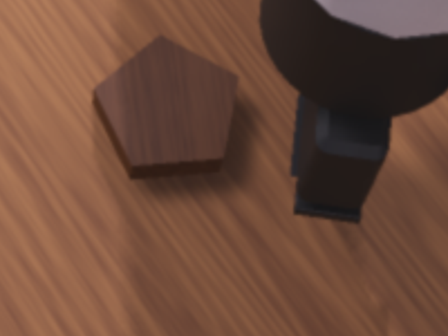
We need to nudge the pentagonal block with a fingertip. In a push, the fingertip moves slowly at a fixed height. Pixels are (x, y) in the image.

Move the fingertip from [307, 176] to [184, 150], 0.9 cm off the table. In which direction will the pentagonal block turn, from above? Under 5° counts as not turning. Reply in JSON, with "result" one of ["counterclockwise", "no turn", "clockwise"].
{"result": "clockwise"}
